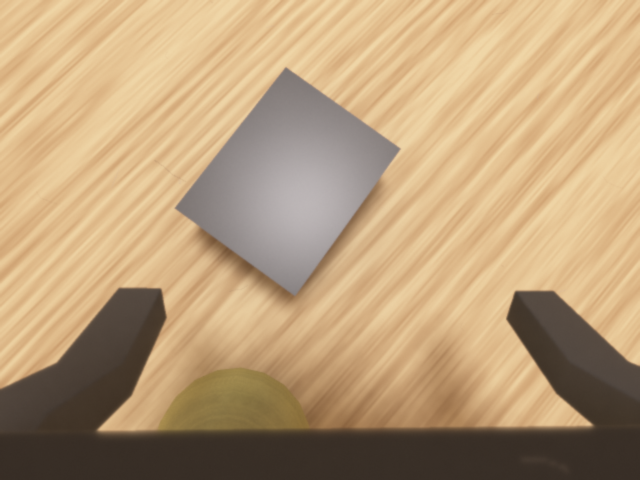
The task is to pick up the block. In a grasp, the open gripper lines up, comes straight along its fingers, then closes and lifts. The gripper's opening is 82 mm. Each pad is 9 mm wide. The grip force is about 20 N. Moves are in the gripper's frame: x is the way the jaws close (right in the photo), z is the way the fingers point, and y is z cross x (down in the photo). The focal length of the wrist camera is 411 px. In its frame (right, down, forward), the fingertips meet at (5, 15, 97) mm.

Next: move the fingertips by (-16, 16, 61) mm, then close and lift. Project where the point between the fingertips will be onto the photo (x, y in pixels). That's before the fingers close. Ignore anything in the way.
(282, 241)

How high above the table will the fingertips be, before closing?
15 mm

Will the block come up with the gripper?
No.
